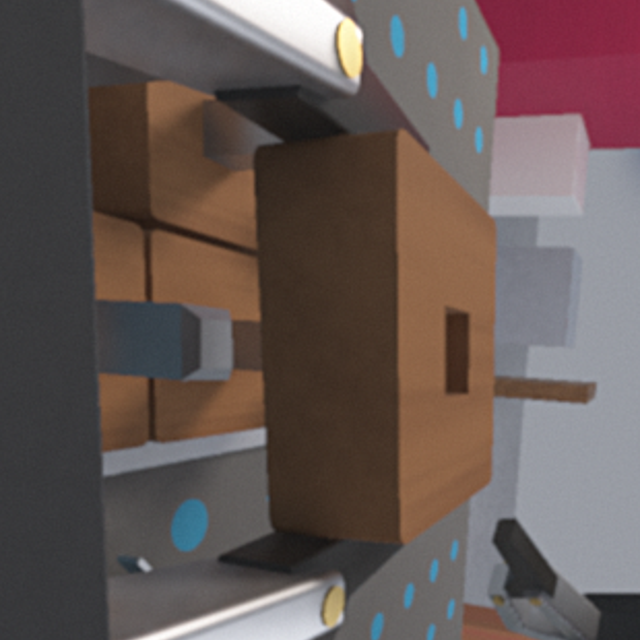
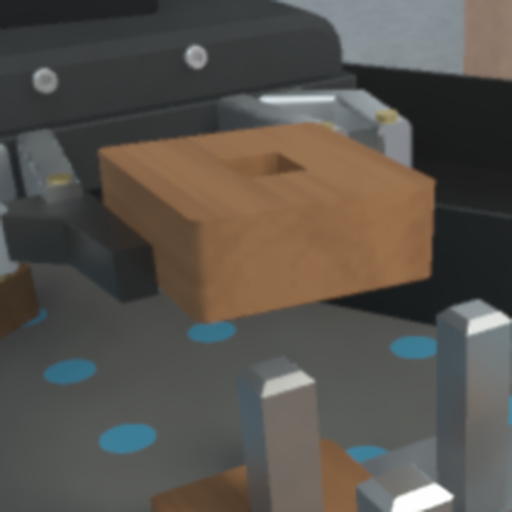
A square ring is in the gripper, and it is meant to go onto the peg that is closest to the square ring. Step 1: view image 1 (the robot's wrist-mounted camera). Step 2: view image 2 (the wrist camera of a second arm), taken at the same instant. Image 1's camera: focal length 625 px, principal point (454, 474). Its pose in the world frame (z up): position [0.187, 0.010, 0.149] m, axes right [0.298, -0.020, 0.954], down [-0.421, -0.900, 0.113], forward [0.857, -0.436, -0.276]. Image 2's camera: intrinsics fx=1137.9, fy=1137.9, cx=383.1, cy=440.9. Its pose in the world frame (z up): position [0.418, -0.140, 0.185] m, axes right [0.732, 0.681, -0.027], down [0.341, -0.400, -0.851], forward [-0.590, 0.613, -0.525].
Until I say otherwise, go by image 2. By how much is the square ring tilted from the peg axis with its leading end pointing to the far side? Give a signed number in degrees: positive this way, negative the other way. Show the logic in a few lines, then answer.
If it were straight, the square ring would be seen about 68° from end-on
It's seen about 69° from end-on
Its rear end leans 69 - 68 = 1° to the far side, so its leading end points to the near side
Answer: -1

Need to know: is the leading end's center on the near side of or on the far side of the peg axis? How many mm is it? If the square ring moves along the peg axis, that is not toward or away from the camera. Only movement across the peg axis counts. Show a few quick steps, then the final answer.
Image 2: leading end at (264, 258), peg at (274, 368)
Image 1: leading end at (347, 352), peg at (217, 344)
Let g be the gap along the axis, d the offset away from image 2's camera, and s the offset to the right in image 2
s ≈ 0.0 mm
In image 2 it looks 20.1 mm out along the axis: 0.89 g + 0.46 d = 20.1
In image 1 it looks 18.1 mm out along the axis: 0.79 g - 0.56 d + 0.25 s = 18.1
Solving: g = 22.7 mm, d = -0.3 mm
Answer: 0.3 mm to the near side

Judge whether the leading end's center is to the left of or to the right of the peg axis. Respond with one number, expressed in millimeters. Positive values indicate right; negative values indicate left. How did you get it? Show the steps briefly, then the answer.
Leading end at (264, 258), peg at (274, 368)
Gap along the axis ≈ 22.8 mm
Pushed straight on, it lands at (274, 368)
Its miss has a component of 0.1 px right
Scale that way ≈ 5.22 px/mm
Offset = 0.1 / 5.22 = 0.0 mm
Answer: 0.0

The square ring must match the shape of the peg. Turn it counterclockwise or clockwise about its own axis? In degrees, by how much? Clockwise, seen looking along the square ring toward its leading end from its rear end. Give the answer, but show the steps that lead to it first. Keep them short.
Across its leading end, its midline runs from (148, 279) to (370, 238)
Matched to the peg, that would run from (148, 279) to (370, 238)
So it's rolled about 0°
Answer: 0 deg

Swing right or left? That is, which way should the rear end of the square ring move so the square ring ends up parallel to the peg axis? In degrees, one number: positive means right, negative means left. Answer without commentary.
-3

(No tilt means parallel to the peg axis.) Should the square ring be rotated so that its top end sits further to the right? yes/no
no
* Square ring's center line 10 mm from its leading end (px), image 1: (410, 352)
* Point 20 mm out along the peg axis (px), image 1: (330, 351)
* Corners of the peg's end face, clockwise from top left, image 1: (200, 318), (231, 322), (231, 368), (201, 368)
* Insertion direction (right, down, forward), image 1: [-0.95, -0.11, 0.28]
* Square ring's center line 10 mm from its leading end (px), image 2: (263, 204)
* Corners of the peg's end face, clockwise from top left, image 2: (248, 366), (283, 356), (300, 371), (265, 381)
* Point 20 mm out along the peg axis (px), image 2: (266, 272)
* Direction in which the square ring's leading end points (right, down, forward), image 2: [-0.02, 0.87, 0.50]
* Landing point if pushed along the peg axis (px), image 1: (217, 344)
